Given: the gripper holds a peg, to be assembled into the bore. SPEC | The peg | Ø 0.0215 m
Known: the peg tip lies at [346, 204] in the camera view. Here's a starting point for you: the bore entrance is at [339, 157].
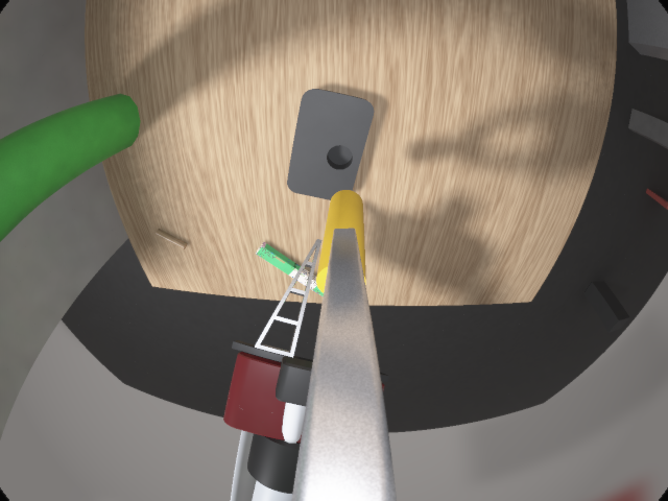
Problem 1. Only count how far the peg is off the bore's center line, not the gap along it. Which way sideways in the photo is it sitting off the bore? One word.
right
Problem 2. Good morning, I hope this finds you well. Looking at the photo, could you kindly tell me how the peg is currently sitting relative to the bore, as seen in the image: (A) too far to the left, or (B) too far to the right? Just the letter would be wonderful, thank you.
B
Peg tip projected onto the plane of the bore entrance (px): [346, 173]
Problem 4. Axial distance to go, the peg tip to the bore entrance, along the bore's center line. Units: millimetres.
Unclear from this far: about 56 to 79 mm. A closer look would settle it.
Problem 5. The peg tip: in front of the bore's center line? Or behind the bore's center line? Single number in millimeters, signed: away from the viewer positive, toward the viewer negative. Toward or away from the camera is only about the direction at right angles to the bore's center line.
13.7
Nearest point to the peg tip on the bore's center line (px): [337, 184]
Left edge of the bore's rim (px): [326, 157]
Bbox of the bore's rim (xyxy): [326, 145, 352, 169]
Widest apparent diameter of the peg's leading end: 33 px
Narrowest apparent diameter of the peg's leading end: 29 px
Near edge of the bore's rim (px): [340, 145]
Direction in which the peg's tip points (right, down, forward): [0.07, -0.62, 0.78]
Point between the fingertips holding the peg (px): [344, 259]
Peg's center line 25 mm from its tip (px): [345, 225]
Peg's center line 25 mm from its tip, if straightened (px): [346, 224]
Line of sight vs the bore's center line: 16°
